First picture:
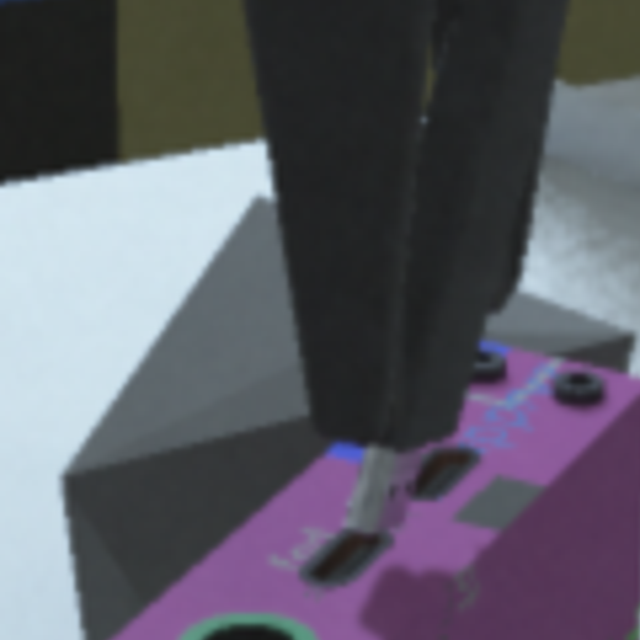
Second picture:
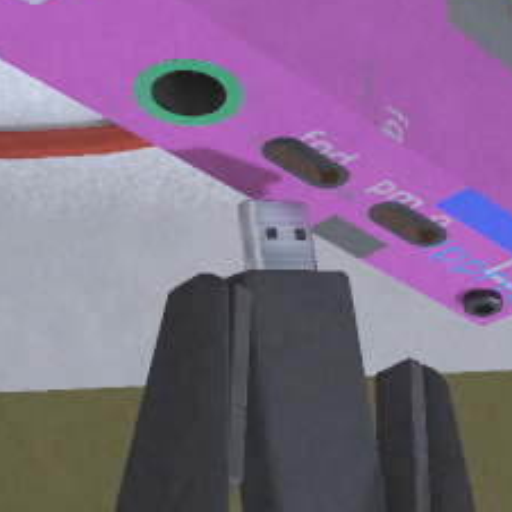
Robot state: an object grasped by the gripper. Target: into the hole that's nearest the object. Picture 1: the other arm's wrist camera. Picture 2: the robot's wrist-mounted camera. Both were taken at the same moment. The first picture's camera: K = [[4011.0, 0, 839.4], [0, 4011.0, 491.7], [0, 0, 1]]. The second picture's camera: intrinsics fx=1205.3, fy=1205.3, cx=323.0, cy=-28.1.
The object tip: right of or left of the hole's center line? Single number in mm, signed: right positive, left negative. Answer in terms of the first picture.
2.0
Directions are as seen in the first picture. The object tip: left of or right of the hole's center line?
Right
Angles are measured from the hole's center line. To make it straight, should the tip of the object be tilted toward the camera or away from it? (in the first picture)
The tip should be tilted 16° away from the camera.
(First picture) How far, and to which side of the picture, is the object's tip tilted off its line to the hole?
14° to the left
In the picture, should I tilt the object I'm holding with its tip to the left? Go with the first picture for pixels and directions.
No
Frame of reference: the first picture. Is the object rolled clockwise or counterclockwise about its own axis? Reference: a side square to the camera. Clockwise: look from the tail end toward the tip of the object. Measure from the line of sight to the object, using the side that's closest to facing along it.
Clockwise
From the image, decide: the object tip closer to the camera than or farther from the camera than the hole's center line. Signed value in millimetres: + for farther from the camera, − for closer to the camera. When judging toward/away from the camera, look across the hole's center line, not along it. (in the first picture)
-2.7
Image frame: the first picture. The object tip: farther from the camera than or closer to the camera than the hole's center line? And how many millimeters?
Closer, 2.7 mm
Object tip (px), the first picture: (373, 526)
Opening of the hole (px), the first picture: (346, 556)
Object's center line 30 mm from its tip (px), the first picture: (479, 134)
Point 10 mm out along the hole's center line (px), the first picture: (347, 436)
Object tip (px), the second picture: (272, 203)
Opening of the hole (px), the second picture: (306, 163)
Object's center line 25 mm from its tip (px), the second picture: (312, 481)
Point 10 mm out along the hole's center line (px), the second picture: (304, 254)
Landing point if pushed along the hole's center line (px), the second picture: (273, 168)
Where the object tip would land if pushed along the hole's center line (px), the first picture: (373, 573)
